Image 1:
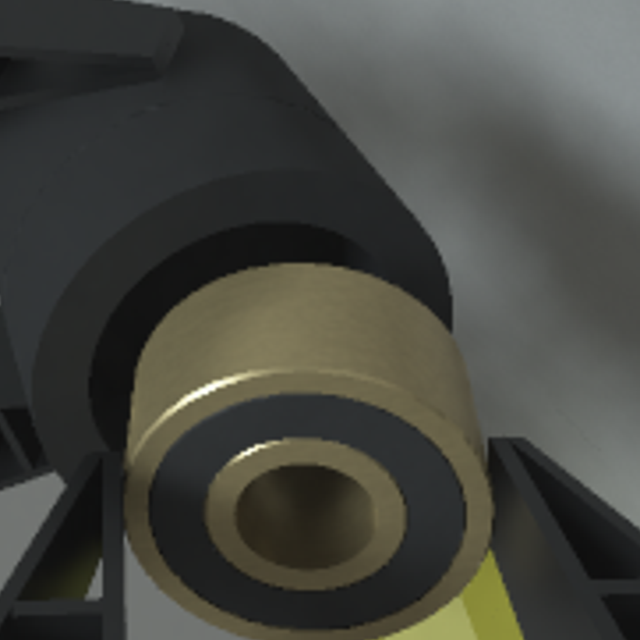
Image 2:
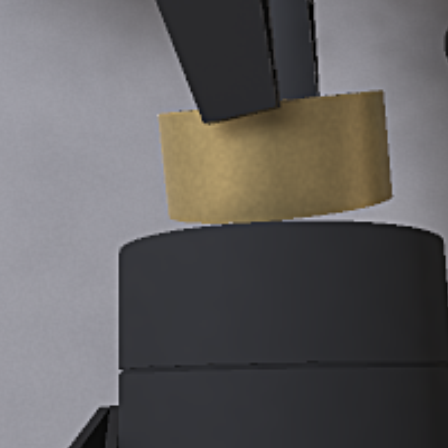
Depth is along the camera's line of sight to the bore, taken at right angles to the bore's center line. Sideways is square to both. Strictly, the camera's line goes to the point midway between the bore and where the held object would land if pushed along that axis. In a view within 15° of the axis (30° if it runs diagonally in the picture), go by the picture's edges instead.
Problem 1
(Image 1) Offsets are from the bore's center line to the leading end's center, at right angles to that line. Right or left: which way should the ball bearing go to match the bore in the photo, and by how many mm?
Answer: Left, 3 mm

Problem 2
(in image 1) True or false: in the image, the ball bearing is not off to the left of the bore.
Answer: True

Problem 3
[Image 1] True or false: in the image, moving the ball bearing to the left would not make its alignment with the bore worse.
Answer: True

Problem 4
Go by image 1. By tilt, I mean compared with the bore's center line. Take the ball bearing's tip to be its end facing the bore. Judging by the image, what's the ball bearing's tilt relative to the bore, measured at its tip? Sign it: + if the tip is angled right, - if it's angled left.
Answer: 18°
